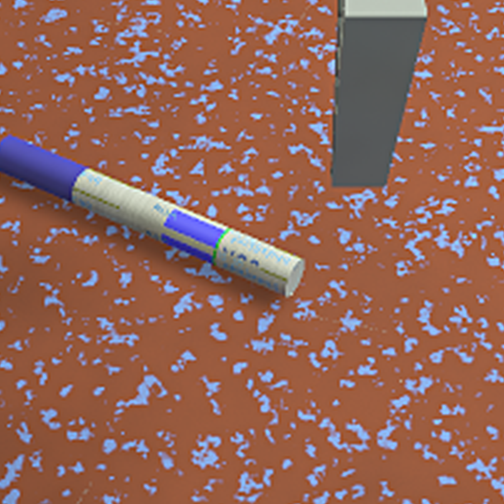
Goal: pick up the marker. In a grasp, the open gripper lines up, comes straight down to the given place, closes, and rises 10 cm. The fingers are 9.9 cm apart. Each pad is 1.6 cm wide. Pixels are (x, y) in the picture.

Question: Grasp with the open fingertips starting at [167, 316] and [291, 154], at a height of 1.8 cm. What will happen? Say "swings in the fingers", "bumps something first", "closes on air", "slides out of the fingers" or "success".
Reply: closes on air
